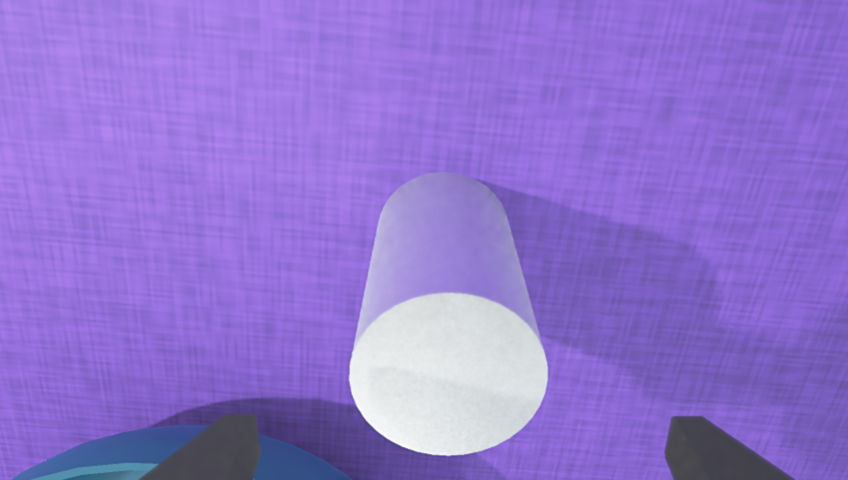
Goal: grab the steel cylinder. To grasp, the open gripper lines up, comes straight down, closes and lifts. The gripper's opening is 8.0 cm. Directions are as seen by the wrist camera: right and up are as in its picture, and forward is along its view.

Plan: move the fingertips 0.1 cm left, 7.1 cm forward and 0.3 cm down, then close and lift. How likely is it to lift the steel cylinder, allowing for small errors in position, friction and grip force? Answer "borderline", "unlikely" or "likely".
unlikely
